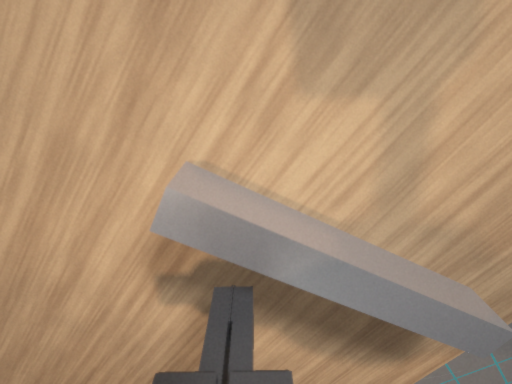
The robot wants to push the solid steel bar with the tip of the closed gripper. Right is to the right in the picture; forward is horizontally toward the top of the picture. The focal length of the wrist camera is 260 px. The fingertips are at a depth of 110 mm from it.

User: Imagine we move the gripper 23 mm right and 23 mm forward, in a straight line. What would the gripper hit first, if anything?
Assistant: The solid steel bar

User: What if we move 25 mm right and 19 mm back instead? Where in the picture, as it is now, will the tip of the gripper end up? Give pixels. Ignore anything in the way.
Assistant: (291, 331)

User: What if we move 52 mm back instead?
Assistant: (238, 375)

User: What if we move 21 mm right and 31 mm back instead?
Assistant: (281, 348)
